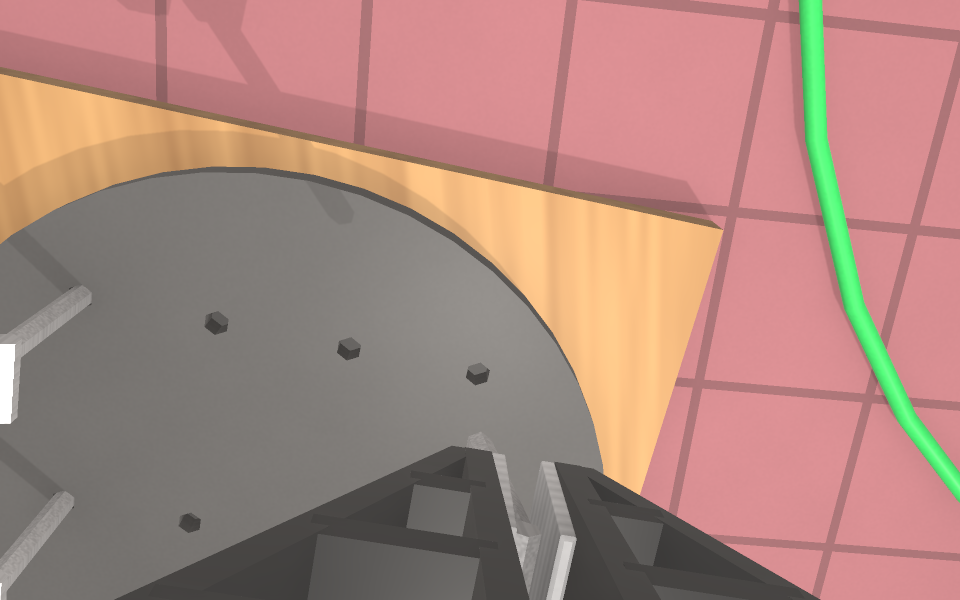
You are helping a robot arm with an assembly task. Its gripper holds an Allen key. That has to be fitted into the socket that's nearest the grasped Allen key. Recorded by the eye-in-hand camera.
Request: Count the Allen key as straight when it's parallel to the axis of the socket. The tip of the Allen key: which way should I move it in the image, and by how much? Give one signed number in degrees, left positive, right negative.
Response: -8°

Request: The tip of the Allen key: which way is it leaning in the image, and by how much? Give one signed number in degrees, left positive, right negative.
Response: 8°

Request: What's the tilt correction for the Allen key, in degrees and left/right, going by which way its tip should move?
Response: 8° right

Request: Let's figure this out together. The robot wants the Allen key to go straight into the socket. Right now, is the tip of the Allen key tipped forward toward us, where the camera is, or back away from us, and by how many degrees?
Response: Back away from us, 5 degrees.

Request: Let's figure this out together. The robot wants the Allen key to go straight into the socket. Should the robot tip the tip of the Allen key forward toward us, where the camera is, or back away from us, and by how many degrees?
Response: Forward toward us, 5 degrees.

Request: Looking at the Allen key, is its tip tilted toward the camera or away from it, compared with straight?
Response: away
